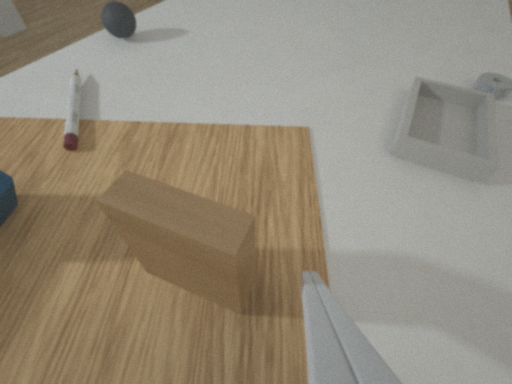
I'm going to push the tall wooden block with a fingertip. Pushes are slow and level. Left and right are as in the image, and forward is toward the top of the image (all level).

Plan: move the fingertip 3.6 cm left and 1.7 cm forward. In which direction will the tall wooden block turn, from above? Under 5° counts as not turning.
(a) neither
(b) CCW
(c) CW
b

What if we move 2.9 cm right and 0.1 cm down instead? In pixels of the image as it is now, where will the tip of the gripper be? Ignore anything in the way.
[368, 281]

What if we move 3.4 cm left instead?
[238, 280]
